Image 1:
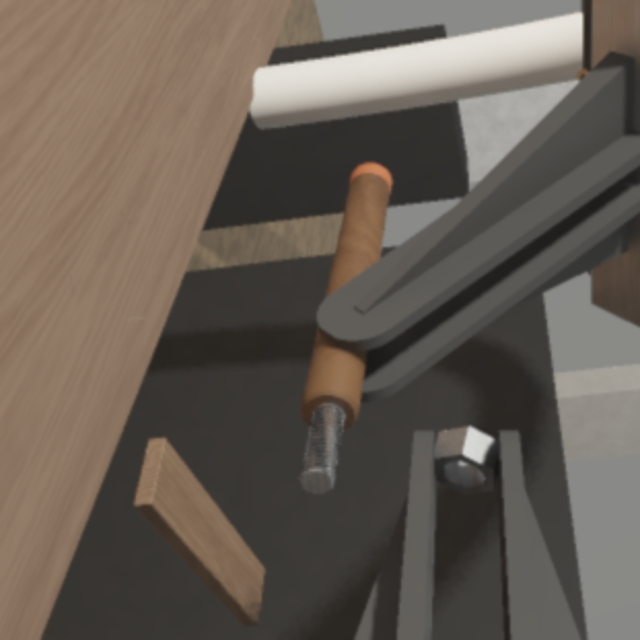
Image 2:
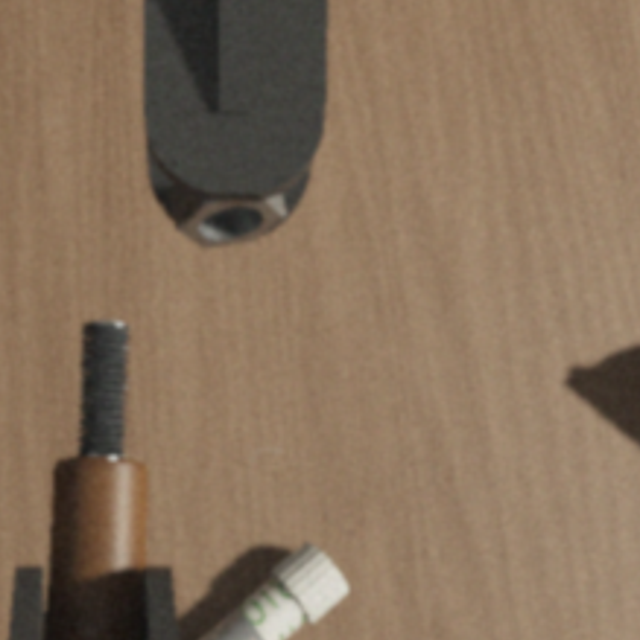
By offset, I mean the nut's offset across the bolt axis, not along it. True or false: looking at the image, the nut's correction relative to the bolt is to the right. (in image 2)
False
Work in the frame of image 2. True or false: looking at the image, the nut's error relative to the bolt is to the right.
True
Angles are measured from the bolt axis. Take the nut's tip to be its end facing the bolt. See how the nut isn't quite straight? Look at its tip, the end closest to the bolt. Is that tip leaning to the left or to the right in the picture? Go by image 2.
Right
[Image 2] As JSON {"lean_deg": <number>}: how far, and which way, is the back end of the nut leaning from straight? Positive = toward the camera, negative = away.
{"lean_deg": -13}
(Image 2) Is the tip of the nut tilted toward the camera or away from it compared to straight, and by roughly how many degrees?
Toward the camera, 13°
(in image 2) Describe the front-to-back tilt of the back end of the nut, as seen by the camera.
Leaning away from the camera
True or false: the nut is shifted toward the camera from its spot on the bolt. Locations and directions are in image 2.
True
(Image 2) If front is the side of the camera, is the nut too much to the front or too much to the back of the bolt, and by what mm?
Too much to the front, 26.2 mm.
